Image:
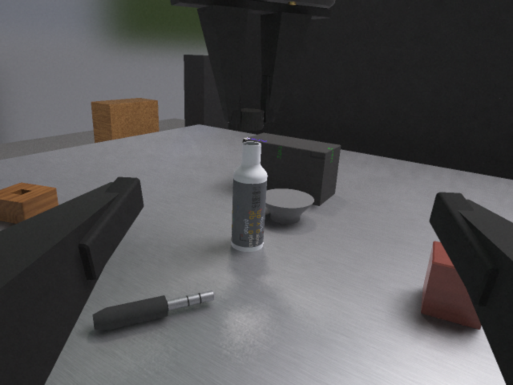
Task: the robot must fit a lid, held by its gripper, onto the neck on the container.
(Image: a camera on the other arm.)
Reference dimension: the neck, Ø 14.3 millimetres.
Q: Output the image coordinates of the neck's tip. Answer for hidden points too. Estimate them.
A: [251, 143]

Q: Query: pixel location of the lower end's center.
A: [249, 128]

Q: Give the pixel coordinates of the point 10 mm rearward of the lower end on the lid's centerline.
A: [250, 114]

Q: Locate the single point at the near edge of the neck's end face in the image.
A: [251, 145]

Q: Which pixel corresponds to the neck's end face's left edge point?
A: [242, 143]

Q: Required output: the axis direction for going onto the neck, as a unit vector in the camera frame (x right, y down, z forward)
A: [-0.05, 0.94, 0.34]

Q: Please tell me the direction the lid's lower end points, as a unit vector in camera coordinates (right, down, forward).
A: [-0.05, 0.94, 0.34]

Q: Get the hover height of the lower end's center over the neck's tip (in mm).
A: 11.7 mm

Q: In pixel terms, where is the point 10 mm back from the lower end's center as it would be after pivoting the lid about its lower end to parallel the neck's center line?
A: [250, 114]

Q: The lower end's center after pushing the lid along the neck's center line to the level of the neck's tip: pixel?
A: [249, 143]

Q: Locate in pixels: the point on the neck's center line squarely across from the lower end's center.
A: [252, 128]

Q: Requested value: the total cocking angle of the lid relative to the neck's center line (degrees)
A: 0°
